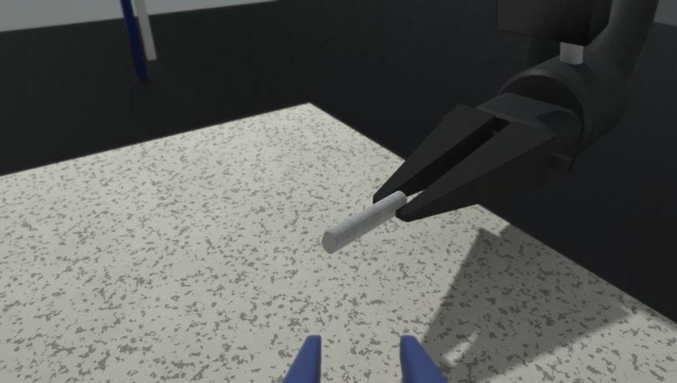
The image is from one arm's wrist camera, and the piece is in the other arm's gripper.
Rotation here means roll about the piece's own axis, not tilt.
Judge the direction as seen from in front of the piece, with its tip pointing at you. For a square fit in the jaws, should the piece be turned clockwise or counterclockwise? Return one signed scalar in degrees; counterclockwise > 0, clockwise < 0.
18
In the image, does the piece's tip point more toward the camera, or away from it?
toward
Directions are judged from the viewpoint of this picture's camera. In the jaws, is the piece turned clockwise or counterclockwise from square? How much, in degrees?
clockwise, 18 deg
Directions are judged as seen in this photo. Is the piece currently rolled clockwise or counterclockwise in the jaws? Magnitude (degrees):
clockwise, 18 deg
